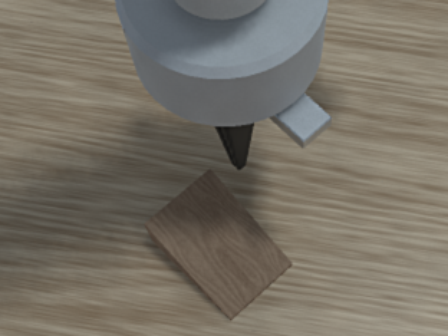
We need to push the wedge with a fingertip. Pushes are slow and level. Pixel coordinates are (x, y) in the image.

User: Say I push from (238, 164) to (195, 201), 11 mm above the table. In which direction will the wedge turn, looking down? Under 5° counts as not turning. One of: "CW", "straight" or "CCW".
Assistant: CCW
